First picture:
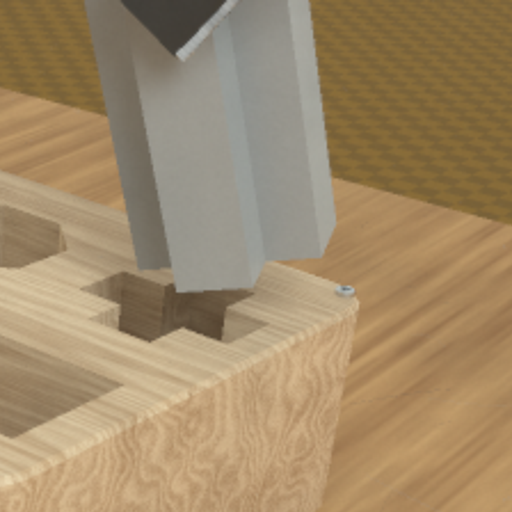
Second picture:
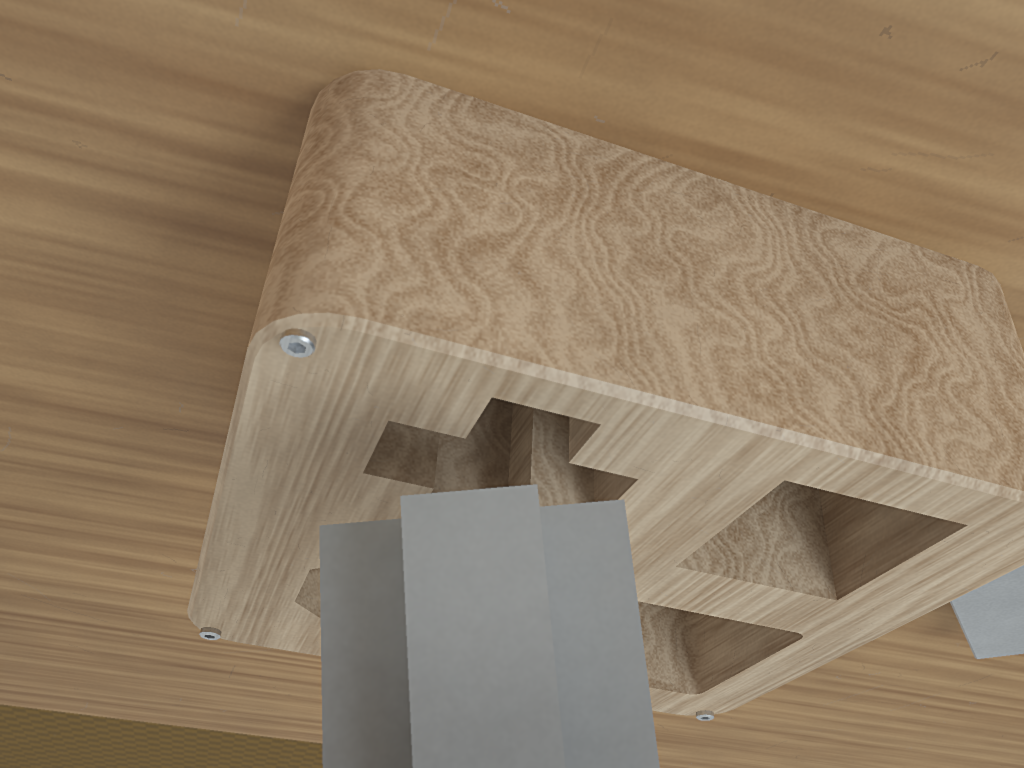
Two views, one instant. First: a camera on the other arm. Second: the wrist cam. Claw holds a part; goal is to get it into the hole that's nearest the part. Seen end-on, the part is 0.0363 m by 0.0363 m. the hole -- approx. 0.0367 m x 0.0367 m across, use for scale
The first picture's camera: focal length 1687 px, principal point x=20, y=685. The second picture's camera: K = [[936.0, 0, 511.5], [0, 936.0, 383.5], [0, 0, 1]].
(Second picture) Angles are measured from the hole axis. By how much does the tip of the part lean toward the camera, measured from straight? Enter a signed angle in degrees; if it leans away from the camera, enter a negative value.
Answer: 15°
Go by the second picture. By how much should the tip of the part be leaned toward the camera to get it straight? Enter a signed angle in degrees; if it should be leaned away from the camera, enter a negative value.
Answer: -15°
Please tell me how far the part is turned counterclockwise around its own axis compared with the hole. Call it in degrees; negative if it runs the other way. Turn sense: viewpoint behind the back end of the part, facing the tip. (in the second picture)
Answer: 21
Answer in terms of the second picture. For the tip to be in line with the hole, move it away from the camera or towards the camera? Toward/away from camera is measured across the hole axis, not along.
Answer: away
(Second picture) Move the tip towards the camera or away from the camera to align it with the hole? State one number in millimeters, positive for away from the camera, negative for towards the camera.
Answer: 10.5
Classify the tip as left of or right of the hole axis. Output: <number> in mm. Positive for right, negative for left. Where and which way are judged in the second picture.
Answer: -2.8
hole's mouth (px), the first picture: x=173, y=306
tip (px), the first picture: x=236, y=247
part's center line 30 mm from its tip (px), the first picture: x=212, y=95
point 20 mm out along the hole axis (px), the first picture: x=185, y=208
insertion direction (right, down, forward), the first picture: [-0.06, 0.82, 0.57]
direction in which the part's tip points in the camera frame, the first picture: [0.23, 0.78, 0.59]
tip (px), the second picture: x=474, y=525
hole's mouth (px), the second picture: x=499, y=476
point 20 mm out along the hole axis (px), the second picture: x=491, y=608
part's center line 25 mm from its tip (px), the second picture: x=490, y=736
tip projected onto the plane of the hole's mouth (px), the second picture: x=481, y=435
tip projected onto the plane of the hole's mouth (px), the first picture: x=227, y=312
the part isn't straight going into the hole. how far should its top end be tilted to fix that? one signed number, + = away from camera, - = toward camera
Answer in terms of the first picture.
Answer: +4°
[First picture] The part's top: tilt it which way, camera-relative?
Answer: Away from the camera.
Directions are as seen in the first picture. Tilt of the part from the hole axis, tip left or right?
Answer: right
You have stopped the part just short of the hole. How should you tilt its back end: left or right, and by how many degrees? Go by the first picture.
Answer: Right, 16°
